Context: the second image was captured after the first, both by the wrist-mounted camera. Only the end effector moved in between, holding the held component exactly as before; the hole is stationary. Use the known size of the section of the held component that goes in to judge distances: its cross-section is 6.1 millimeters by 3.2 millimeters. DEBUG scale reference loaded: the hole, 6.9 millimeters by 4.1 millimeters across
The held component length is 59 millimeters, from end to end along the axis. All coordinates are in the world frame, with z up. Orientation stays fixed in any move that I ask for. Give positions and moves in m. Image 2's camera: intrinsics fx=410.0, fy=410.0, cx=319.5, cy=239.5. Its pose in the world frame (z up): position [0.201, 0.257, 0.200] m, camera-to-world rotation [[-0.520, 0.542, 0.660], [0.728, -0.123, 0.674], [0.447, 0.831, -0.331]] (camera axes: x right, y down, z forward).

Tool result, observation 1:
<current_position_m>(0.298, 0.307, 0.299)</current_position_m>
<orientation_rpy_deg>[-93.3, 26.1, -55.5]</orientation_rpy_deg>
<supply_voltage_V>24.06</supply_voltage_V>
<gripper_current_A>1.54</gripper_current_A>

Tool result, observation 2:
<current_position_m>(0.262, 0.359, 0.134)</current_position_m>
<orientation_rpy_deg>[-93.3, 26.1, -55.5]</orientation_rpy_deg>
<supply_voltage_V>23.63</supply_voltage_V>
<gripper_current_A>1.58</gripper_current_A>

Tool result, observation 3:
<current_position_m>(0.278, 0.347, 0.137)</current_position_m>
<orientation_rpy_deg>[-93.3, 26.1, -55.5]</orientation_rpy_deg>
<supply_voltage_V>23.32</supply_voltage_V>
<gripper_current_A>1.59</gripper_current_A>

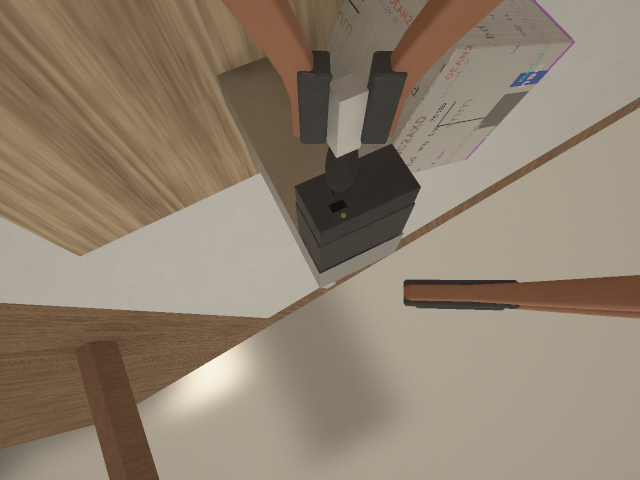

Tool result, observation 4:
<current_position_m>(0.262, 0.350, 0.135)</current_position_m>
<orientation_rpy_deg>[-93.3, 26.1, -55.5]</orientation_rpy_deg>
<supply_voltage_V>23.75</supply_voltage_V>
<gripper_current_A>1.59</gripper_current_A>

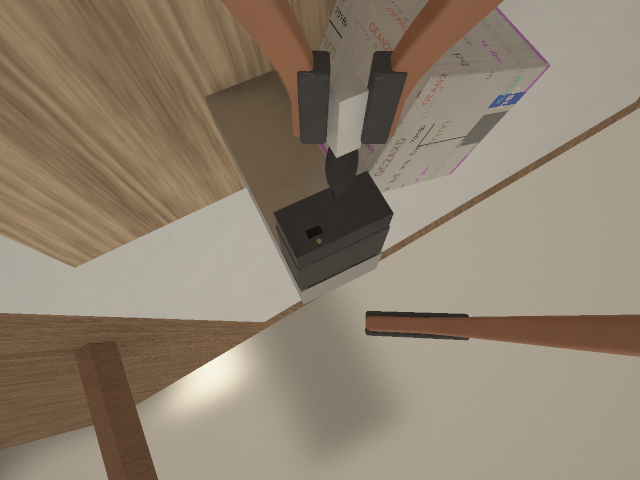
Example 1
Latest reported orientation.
[-93.3, 26.1, -55.5]

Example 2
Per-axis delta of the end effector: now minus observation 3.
(-0.016, 0.003, -0.002)
